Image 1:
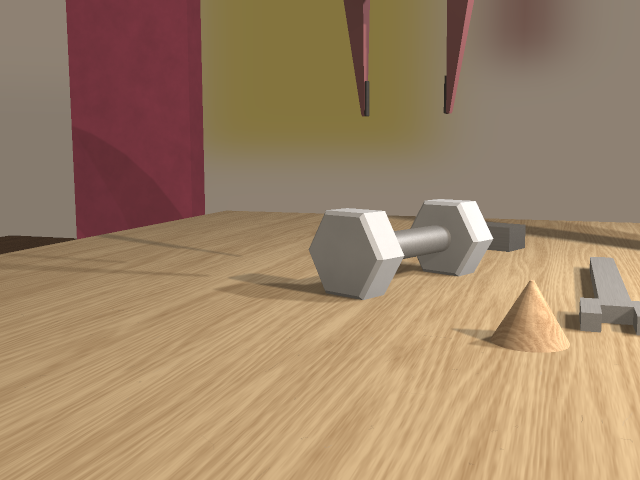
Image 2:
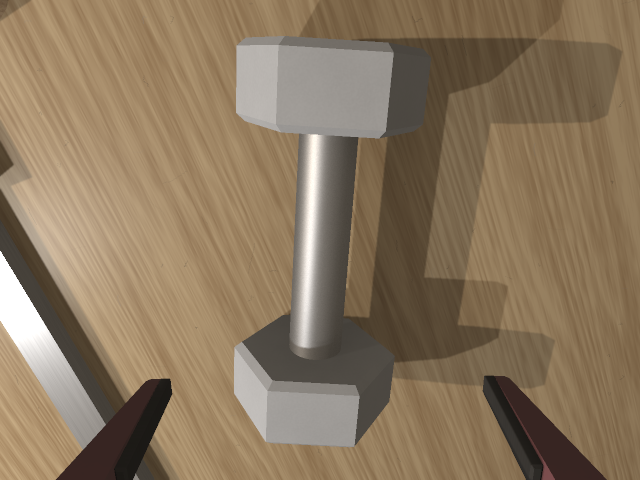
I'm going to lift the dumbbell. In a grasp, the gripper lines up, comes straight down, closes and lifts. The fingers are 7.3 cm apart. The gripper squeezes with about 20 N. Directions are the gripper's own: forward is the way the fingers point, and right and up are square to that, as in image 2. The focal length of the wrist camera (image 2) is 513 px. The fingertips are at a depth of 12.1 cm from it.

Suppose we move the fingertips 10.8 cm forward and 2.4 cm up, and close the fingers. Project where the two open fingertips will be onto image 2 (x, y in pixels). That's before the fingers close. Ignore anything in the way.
(237, 184) and (411, 182)

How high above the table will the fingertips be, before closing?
3.0 cm

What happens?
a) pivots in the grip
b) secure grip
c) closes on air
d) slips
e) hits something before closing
a
